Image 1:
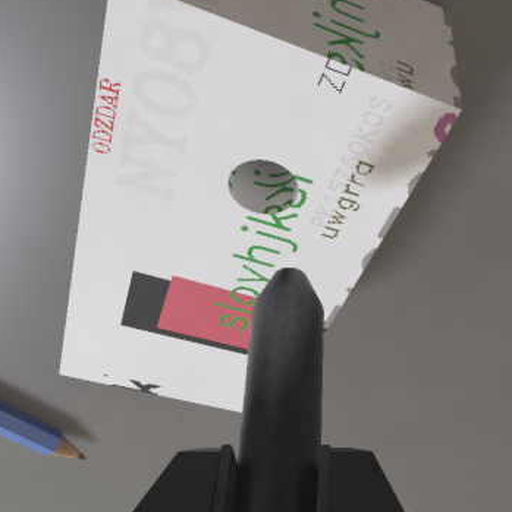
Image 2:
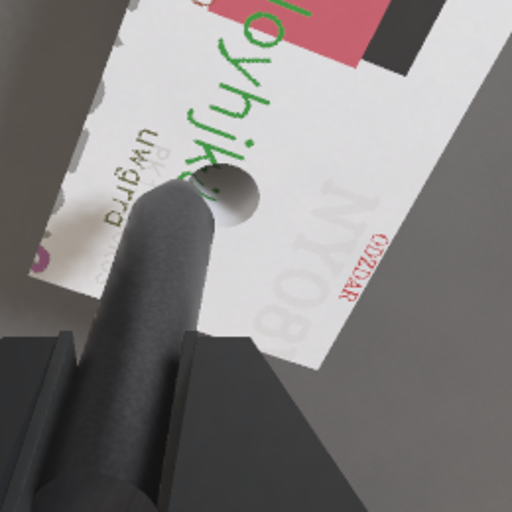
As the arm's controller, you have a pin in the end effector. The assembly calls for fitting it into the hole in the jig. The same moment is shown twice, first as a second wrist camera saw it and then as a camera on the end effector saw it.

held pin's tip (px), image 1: [290, 278]
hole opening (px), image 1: [263, 188]
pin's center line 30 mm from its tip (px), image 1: [277, 494]
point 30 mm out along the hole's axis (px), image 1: [236, 376]
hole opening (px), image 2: [221, 196]
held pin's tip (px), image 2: [178, 196]
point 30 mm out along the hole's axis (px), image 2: [198, 372]
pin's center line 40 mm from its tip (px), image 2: [100, 498]
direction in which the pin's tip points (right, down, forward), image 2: [0.02, -0.43, 0.90]
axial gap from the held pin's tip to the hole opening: 1.0 cm
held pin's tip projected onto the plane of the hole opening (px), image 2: [188, 149]
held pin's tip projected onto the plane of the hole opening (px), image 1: [295, 224]
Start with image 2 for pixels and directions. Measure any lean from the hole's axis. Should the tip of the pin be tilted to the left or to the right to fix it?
The tip should be tilted to the left.
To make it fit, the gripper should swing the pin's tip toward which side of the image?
Left
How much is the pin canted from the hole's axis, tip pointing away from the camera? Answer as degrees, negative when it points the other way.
1
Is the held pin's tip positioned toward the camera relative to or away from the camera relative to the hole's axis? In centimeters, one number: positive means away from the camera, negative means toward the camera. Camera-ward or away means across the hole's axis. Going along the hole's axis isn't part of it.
-0.6
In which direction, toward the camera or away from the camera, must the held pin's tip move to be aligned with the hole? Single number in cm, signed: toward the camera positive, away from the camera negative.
-0.6
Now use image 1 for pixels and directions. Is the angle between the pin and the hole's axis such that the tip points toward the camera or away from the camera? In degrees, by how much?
toward, 1°
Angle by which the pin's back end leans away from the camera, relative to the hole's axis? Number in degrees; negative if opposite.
1
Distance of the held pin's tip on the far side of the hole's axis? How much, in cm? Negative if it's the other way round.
0.6
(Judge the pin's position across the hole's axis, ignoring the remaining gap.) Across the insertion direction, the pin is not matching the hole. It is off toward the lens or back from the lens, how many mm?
Back from the lens, 6 mm.
